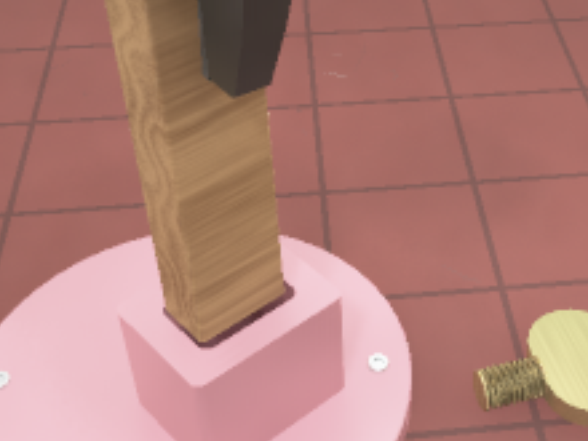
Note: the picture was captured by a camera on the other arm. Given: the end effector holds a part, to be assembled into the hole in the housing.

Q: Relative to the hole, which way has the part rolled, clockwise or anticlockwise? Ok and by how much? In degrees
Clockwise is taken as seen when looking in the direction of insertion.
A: 0 degrees
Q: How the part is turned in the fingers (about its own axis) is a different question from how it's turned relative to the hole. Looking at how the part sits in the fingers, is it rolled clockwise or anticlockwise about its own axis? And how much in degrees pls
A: 4 degrees anticlockwise
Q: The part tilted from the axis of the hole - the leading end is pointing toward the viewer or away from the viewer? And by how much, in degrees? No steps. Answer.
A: 0 degrees
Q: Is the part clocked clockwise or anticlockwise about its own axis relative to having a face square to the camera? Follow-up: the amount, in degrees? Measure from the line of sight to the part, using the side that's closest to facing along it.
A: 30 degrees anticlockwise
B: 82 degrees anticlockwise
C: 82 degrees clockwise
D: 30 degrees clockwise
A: A
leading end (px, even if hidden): [226, 302]
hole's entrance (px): [229, 301]
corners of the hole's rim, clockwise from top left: [157, 308], [252, 253], [300, 293], [204, 353]
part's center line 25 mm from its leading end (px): [212, 210]
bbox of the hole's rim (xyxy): [157, 253, 300, 353]
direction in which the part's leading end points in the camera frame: [-0.01, 0.76, 0.65]
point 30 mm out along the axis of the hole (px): [213, 189]
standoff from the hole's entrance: 2.4 mm
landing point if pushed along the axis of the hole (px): [227, 311]
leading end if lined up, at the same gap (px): [228, 292]
